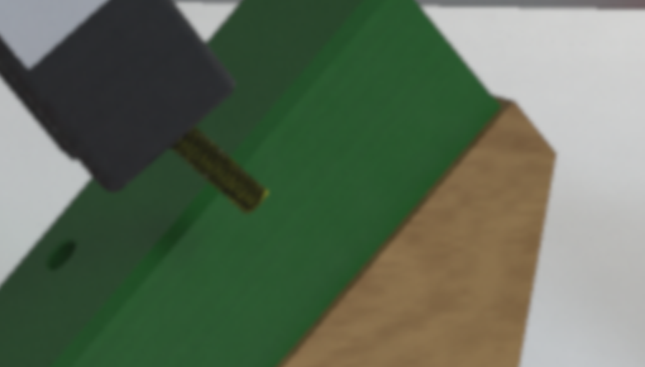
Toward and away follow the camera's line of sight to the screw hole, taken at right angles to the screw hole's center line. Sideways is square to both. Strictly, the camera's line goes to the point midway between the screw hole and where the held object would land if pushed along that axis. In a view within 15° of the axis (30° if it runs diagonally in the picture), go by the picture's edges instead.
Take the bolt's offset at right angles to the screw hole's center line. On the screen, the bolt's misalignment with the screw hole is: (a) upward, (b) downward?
(a) upward

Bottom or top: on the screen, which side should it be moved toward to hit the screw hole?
bottom

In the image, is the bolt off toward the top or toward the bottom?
Top

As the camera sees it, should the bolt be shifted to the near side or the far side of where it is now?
the far side

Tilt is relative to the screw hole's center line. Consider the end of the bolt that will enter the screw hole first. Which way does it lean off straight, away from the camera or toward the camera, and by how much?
Toward the camera, 10°

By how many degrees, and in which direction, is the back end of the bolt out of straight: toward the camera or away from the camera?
10°, away from the camera

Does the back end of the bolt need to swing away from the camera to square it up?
No
